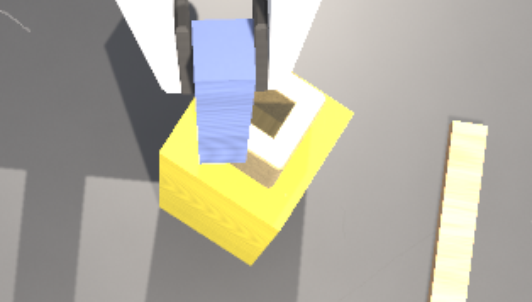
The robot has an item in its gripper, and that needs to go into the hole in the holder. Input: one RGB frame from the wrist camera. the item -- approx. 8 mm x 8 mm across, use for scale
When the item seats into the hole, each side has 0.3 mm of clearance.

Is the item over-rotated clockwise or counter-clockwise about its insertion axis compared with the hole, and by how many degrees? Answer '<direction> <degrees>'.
counter-clockwise 35

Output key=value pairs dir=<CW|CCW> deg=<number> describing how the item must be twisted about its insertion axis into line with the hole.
dir=CW deg=35

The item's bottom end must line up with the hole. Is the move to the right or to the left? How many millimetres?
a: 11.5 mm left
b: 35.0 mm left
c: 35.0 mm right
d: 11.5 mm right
d

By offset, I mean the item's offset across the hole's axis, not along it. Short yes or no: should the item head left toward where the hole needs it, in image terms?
No

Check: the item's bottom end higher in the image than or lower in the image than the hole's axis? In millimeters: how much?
Lower, 14.7 mm

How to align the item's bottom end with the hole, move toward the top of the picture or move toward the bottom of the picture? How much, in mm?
Up, 14.7 mm

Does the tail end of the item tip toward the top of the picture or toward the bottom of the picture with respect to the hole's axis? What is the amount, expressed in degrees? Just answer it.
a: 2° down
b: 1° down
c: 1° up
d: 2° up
d

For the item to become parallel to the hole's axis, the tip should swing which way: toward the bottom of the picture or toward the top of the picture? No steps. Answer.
Up

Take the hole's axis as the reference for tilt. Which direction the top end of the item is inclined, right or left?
It is inclined to the left.

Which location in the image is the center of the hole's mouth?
[267, 108]

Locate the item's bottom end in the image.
[221, 140]

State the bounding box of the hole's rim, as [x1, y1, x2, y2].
[238, 80, 295, 137]

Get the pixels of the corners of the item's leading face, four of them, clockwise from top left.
[197, 118], [243, 116], [245, 162], [199, 164]

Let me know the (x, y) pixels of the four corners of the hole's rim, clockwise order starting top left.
[260, 80], [295, 103], [273, 137], [238, 114]

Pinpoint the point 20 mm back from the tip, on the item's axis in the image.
[222, 105]

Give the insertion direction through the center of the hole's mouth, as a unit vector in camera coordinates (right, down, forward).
[-0.10, 0.01, 0.99]

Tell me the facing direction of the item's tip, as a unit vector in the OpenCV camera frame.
[-0.05, 0.05, 1.00]

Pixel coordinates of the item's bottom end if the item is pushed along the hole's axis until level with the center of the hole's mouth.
[211, 178]

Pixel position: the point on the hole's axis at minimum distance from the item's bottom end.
[287, 57]

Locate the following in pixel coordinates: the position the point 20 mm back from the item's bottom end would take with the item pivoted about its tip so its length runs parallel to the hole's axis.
[229, 110]
